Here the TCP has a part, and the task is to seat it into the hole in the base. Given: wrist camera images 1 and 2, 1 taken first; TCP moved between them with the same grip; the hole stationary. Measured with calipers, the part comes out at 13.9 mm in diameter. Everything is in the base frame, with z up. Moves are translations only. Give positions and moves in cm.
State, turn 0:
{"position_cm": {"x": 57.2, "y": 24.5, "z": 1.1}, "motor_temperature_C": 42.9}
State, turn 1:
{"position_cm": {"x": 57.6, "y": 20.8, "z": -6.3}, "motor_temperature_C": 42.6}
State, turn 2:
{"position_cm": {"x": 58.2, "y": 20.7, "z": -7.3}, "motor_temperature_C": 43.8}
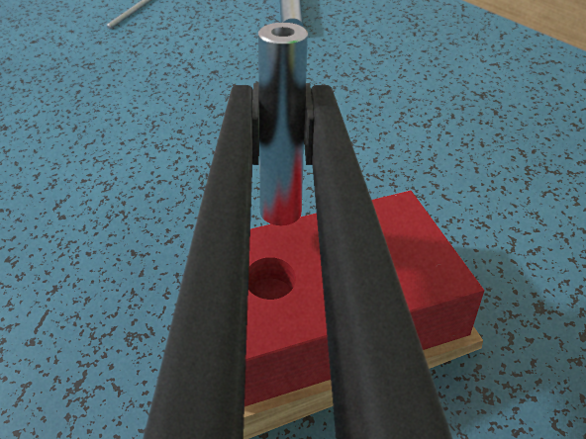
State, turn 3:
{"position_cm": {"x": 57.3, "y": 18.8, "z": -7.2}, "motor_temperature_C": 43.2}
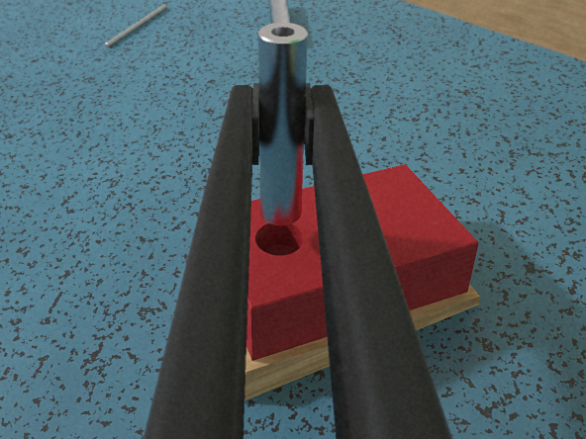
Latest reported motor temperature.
43.2 C
